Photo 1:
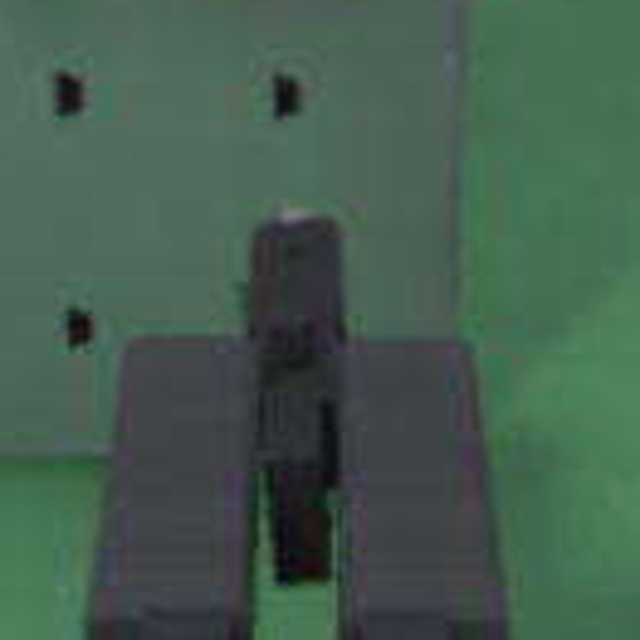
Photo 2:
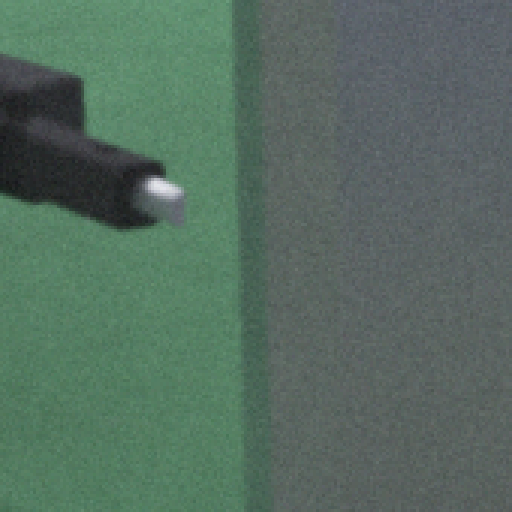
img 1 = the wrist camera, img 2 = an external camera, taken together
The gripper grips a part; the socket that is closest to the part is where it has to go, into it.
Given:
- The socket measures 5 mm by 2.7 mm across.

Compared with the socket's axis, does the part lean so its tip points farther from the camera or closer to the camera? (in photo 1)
Farther
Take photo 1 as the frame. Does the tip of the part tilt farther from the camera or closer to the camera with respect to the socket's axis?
Farther
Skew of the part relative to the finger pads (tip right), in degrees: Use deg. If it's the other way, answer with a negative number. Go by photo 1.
-0.1
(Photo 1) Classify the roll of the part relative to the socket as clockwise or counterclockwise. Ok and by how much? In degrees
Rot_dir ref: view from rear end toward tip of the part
Counterclockwise, 5.1°
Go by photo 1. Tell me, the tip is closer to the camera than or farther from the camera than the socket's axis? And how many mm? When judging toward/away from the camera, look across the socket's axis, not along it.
0.0 mm
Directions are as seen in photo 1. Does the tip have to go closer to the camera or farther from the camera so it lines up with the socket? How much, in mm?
0.0 mm
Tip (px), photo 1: (298, 228)
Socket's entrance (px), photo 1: (287, 96)
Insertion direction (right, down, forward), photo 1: [0.01, -0.44, 0.90]
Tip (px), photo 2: (177, 210)
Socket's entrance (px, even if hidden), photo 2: (347, 259)
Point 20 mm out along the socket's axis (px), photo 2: (229, 222)
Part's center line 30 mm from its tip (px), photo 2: (19, 150)
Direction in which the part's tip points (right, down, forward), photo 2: [0.71, 0.24, -0.66]
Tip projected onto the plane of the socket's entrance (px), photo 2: (339, 261)
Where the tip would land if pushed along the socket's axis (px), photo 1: (299, 96)
